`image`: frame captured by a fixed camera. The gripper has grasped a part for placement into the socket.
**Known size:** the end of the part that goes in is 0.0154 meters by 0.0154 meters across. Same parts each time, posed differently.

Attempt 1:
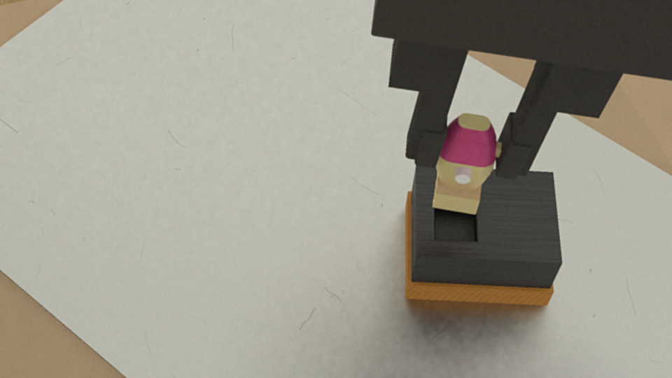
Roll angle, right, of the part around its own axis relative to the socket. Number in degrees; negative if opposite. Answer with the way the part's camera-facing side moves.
-8

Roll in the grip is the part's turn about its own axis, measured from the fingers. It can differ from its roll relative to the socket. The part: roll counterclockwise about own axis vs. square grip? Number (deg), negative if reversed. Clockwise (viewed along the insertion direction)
-4

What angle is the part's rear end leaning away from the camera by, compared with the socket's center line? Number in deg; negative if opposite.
1

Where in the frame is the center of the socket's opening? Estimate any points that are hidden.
(455,221)

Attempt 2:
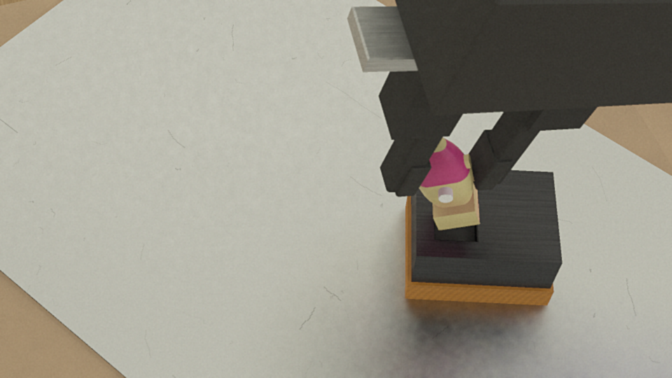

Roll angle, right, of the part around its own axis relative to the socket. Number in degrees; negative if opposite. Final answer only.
1

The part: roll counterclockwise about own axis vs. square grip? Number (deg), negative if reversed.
-18

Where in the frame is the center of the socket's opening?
(455,221)

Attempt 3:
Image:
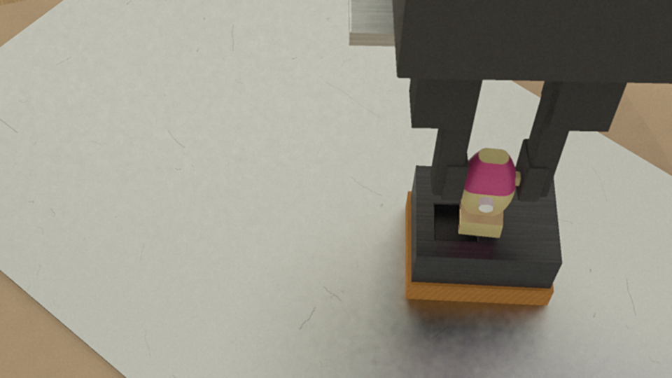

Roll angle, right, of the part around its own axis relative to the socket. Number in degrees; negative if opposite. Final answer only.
-5

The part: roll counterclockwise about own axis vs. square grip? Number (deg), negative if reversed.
-7

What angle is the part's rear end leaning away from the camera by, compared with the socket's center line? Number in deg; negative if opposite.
-1

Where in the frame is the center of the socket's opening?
(455,221)

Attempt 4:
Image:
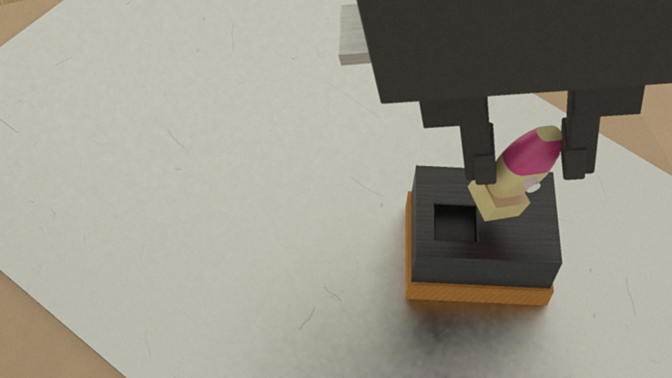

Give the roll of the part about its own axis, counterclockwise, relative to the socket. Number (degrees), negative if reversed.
23

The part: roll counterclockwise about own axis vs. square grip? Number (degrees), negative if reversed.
25

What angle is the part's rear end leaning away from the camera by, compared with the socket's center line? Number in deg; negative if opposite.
9

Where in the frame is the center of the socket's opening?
(455,221)

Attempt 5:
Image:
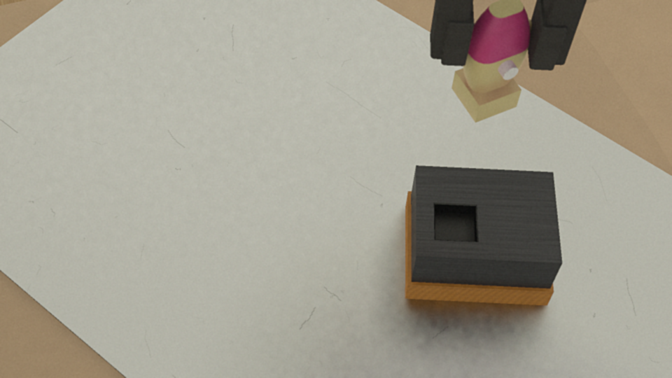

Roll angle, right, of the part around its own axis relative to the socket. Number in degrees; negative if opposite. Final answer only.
28

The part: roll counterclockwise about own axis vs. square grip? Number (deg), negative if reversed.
28

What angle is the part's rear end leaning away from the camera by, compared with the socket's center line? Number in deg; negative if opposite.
0

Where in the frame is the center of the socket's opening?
(455,221)

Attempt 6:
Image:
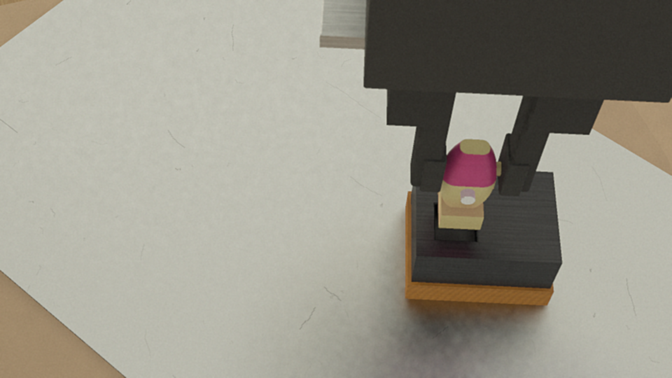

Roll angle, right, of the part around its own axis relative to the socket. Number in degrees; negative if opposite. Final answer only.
0

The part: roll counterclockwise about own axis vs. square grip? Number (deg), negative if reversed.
0

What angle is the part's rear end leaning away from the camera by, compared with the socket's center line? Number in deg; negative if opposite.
0

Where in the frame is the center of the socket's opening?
(455,221)

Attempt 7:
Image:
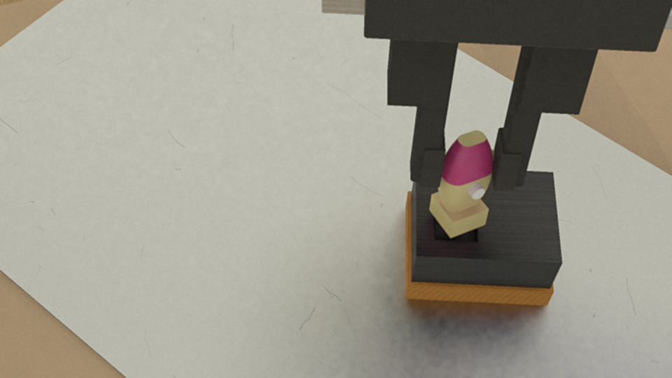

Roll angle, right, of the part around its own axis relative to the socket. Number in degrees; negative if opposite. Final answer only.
29

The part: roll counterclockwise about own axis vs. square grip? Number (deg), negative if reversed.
29

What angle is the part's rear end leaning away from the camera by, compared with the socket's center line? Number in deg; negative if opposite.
10

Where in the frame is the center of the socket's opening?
(455,221)

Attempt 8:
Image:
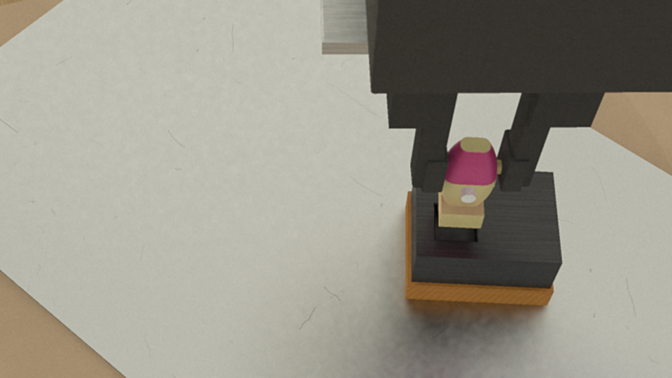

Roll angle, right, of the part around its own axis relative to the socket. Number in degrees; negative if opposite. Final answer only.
0

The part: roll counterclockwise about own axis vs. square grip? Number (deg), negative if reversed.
-4

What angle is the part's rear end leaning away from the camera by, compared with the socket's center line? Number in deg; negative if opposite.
0

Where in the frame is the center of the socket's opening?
(455,221)
